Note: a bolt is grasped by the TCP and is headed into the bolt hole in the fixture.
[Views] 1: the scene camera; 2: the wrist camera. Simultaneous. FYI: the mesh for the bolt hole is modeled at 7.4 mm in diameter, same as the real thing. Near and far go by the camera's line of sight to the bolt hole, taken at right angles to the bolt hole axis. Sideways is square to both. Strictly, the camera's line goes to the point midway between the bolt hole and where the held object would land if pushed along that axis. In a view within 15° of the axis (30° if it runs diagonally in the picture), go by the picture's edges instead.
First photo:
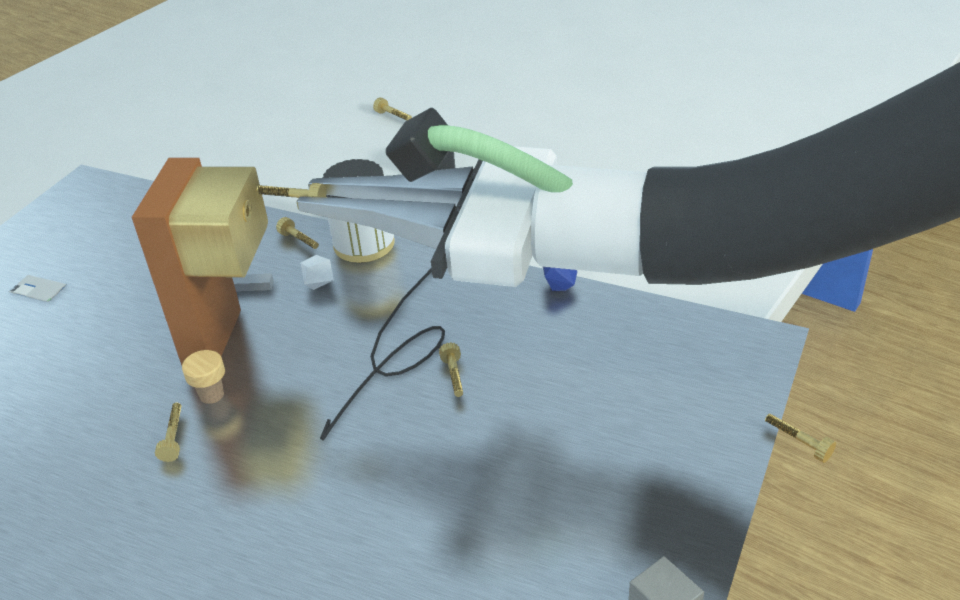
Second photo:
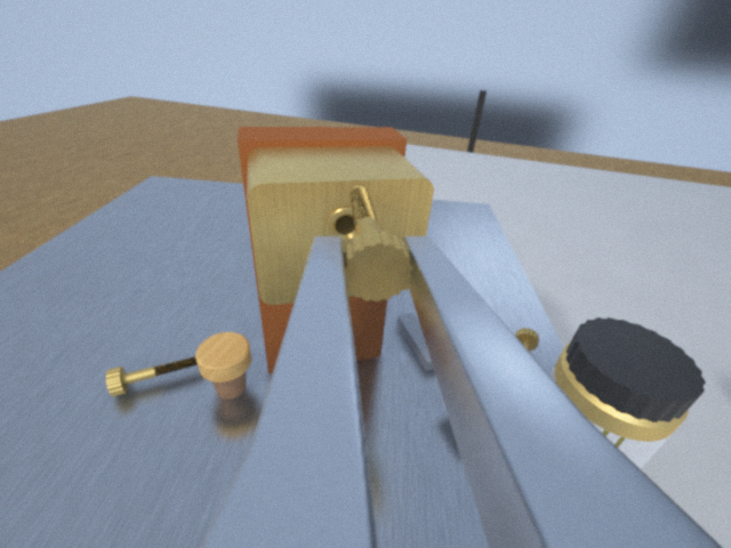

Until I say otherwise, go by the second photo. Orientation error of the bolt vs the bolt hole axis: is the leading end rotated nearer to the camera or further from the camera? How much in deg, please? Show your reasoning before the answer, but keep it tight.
Leading end at (359, 194)
30 mm back along its center line: (371, 244)
If it were straight, that would be at (389, 244)
The difference has a component of 8.3 px nearer to the camera
At about 3.51 px/mm, that's 8.3 / 3.51 = 2.4 mm
Its tail end leans asin(2.4 / 30) = 5° that way, so its leading end points further from the camera
Final answer: further, 5°
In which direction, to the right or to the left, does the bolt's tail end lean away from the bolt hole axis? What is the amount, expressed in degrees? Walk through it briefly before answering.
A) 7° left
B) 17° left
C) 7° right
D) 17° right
Leading end at (359, 194)
30 mm back along its center line: (371, 244)
If it were straight, that would be at (389, 244)
The difference has a component of 16.4 px to the left
At about 4.29 px/mm, that's 16.4 / 4.29 = 3.8 mm
Its tail end leans asin(3.8 / 30) = 7° that way, so its leading end points to the right
Final answer: A
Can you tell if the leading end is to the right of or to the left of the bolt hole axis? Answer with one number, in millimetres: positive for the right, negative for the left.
8.4
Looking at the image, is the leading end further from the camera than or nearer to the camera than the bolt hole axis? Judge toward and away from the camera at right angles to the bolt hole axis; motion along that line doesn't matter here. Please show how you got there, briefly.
The second photo: leading end at (359, 194), bolt hole at (346, 226)
The first photo: leading end at (258, 189), bolt hole at (248, 211)
Let g be the gap along the axis, d the offset away from the second photo's camera, and s the offset to the right in the second photo
s ≈ 8.4 mm
In the second photo it looks -7.1 mm out along the axis: 0.5 g + 0.86 d - 0.06 s = -7.1
In the first photo it looks 6.1 mm out along the axis: 0.94 g + 0.29 d + 0.15 s = 6.1
Solving: g = 9.2 mm, d = -13.0 mm
Final answer: nearer
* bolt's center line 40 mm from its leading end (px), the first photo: (318, 194)
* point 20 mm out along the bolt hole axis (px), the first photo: (279, 211)
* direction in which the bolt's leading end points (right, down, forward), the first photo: [-0.97, -0.11, 0.24]
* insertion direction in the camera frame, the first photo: [-0.99, -0.02, 0.12]
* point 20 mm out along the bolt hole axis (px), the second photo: (360, 257)
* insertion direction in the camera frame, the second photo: [-0.25, -0.56, 0.79]
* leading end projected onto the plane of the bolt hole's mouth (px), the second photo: (352, 183)
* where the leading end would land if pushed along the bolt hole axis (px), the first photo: (244, 189)
